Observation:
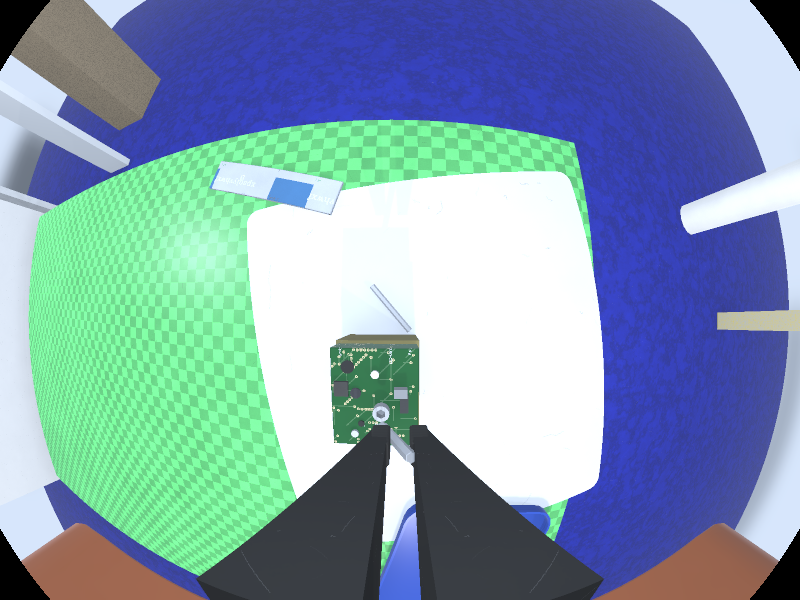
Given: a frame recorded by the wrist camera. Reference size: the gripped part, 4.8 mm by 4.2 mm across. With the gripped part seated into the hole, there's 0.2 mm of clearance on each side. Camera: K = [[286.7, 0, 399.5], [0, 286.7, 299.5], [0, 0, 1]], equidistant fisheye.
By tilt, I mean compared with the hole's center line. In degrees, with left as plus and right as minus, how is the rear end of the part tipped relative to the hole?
-15°
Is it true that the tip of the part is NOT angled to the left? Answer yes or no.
no
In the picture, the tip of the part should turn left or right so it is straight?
right
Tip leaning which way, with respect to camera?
Away from the camera.
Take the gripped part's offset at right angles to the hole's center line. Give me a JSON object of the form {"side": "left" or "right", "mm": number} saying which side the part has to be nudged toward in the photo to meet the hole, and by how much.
{"side": "left", "mm": 2}
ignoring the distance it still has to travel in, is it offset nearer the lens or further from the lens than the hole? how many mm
further from the lens, 3 mm
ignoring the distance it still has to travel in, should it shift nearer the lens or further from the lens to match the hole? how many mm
nearer the lens, 3 mm
